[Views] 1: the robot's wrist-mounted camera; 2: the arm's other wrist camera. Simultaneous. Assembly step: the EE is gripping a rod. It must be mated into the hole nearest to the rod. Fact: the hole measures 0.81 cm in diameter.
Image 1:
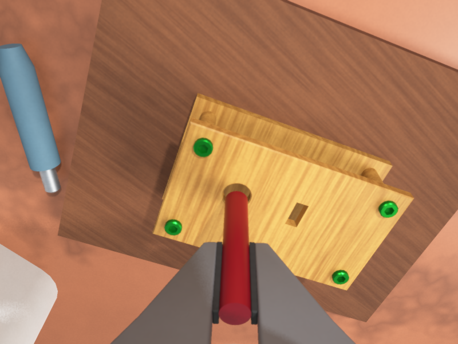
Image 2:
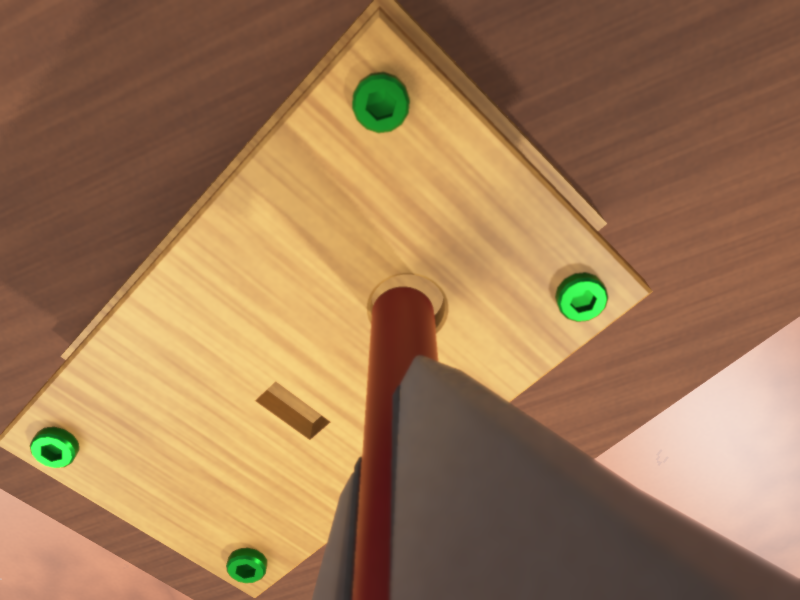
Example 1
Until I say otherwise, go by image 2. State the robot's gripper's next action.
It's lined up and straight, so push it straight in.
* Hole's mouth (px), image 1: (236, 195)
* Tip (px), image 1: (236, 200)
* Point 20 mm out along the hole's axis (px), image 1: (236, 241)
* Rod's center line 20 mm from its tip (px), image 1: (235, 247)
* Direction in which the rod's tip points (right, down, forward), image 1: [0.02, -0.50, 0.86]
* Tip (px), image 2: (402, 313)
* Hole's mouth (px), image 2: (407, 309)
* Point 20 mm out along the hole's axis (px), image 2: (409, 429)
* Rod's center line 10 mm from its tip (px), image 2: (403, 368)
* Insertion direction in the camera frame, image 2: [0.00, -0.48, 0.88]
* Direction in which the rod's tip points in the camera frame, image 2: [0.00, -0.48, 0.88]
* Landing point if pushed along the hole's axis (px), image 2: (402, 307)
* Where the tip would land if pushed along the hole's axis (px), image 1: (236, 197)
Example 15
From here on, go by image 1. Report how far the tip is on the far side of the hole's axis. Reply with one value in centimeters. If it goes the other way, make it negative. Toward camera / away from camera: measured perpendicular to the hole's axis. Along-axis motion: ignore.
0.06
